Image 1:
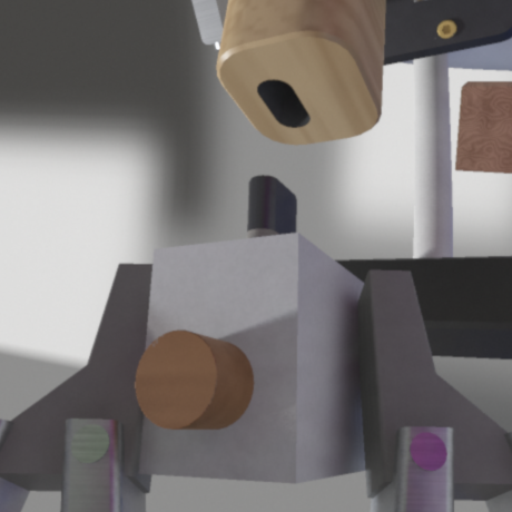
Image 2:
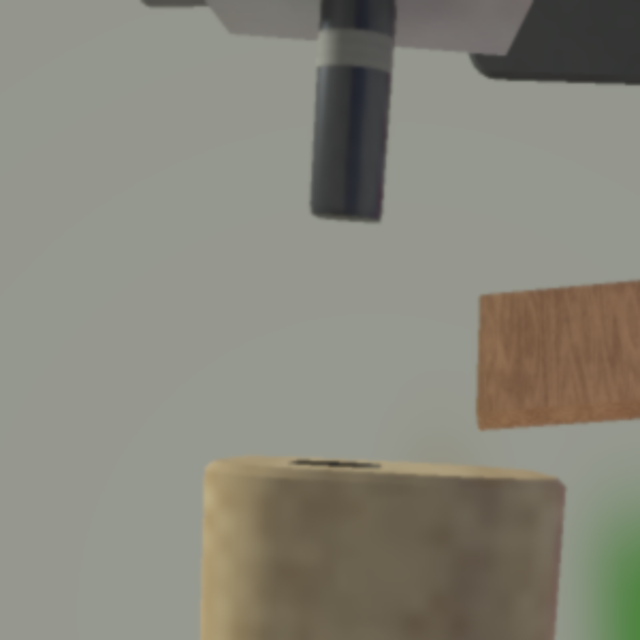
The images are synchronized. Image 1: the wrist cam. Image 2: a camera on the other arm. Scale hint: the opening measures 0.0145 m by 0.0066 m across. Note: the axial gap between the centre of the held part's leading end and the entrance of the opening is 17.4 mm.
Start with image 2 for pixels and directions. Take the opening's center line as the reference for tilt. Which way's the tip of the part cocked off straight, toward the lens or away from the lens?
Away

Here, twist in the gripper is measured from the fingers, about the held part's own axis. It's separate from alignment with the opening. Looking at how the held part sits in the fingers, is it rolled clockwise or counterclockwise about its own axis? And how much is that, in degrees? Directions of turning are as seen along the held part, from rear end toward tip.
25° counterclockwise

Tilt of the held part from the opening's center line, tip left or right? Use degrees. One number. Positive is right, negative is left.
-1

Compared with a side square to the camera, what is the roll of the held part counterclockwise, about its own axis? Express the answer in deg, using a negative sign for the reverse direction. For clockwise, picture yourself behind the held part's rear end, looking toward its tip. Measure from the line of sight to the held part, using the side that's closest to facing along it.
-3

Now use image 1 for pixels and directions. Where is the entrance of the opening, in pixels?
(284, 104)

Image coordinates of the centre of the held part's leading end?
(273, 188)

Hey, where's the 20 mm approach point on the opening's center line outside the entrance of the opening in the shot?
(272, 203)

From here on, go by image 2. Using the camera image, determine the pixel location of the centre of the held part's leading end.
(347, 218)

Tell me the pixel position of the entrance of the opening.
(336, 463)

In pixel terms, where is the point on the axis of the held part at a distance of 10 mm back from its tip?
(356, 65)

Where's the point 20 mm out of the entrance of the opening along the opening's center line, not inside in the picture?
(348, 179)

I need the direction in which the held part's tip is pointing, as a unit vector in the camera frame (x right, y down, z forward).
[-0.07, 0.95, 0.29]

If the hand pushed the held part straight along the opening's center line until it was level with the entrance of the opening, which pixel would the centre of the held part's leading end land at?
(336, 463)

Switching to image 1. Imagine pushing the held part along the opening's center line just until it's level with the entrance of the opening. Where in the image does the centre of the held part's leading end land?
(283, 104)
